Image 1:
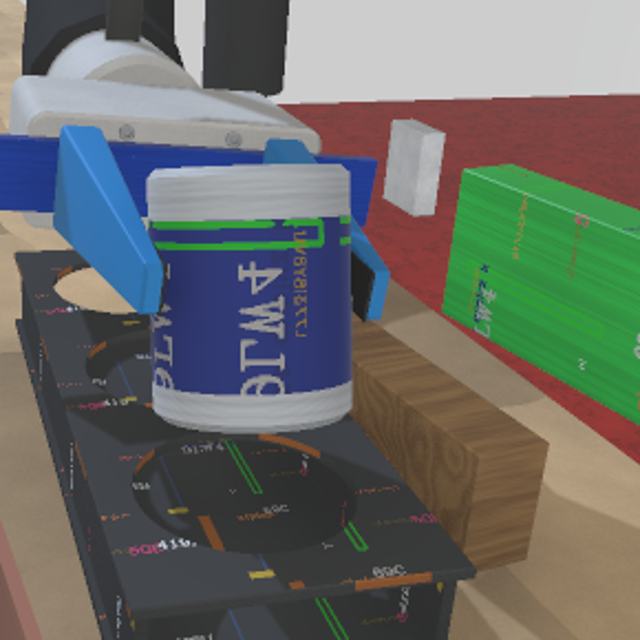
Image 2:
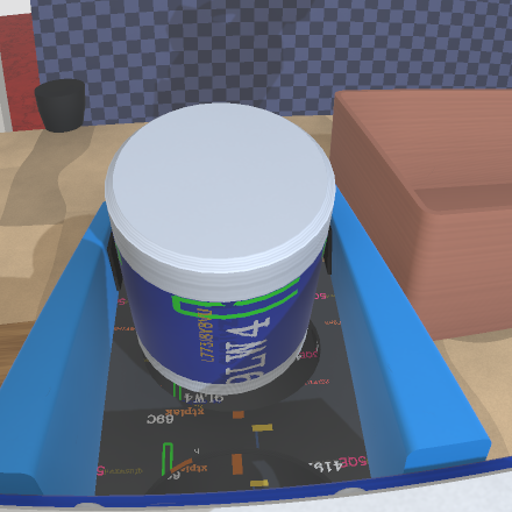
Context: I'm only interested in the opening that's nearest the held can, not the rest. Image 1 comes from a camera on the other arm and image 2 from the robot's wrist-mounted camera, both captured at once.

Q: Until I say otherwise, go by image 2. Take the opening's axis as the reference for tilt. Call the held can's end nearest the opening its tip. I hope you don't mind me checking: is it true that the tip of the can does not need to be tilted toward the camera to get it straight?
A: No
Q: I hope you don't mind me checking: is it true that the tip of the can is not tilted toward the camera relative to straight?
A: Yes
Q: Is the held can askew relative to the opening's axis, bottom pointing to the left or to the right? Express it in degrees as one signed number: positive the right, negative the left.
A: 0
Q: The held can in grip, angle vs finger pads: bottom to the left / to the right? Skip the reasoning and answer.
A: left
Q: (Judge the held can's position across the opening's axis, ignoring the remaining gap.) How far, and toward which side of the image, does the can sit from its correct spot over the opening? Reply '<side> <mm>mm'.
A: left 2.9mm
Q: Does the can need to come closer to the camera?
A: No.
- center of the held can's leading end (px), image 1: (252, 413)
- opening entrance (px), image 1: (244, 486)
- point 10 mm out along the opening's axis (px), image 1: (246, 450)
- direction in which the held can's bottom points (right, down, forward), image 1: [0.03, 1.00, 0.10]
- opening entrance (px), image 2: (231, 342)
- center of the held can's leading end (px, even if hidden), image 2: (221, 319)
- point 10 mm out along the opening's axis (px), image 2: (231, 318)
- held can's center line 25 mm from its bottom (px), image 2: (220, 268)
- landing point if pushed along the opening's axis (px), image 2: (222, 359)
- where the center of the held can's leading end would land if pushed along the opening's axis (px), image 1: (247, 470)
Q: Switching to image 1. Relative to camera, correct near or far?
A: Near
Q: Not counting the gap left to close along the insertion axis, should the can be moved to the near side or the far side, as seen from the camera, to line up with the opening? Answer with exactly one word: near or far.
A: near
